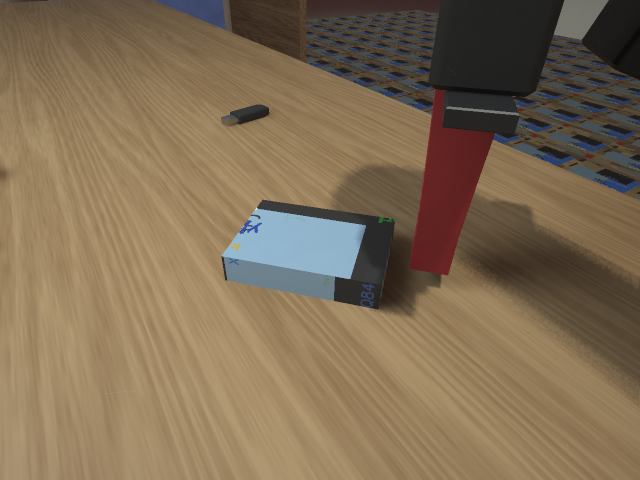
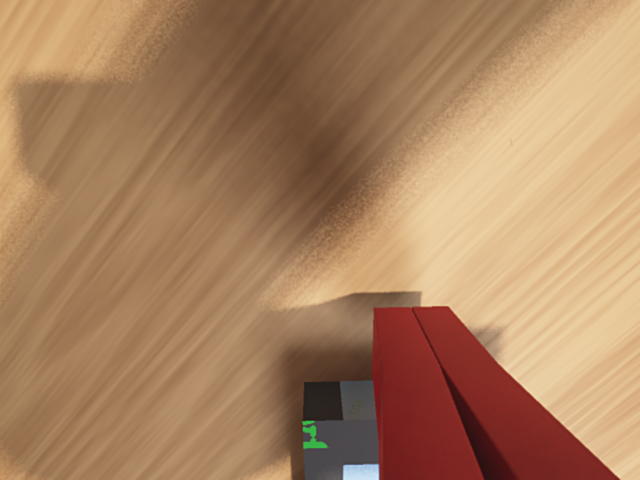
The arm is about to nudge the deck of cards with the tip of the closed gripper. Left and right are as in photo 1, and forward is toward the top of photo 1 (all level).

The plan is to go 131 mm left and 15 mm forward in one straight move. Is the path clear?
No
